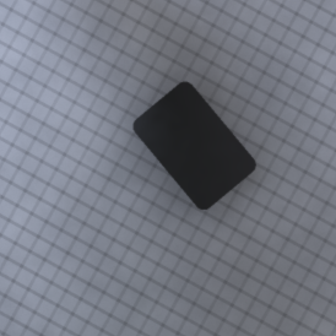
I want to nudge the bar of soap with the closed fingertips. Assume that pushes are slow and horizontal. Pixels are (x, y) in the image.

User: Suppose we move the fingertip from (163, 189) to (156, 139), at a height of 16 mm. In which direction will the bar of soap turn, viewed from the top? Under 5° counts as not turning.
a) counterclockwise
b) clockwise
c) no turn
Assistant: b
